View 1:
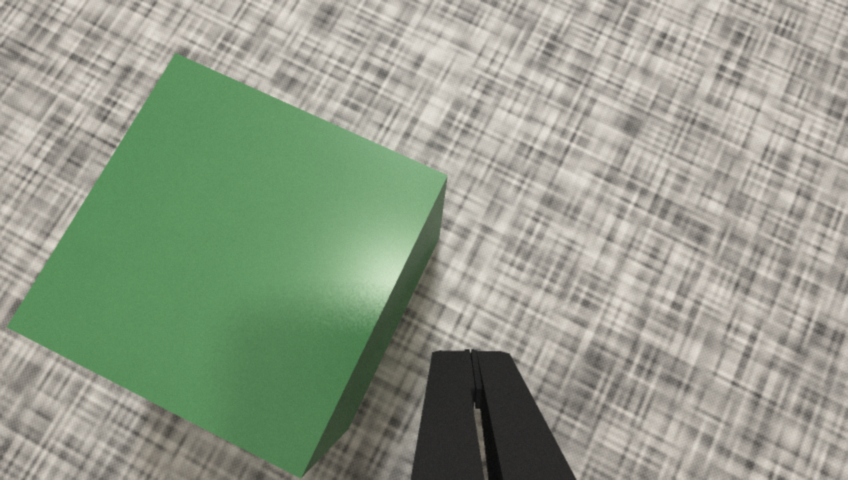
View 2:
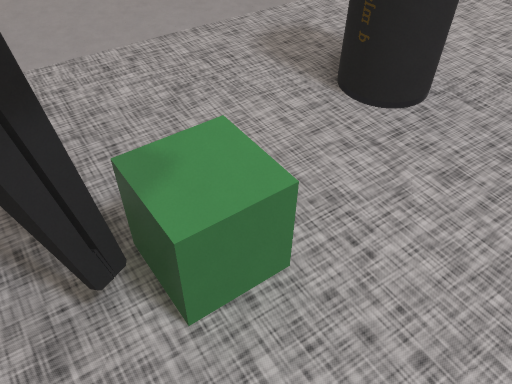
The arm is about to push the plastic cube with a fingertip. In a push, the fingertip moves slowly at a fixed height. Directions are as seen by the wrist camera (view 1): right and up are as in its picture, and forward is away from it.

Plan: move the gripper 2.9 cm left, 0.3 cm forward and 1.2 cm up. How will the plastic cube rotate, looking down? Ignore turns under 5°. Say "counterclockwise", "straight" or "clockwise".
straight
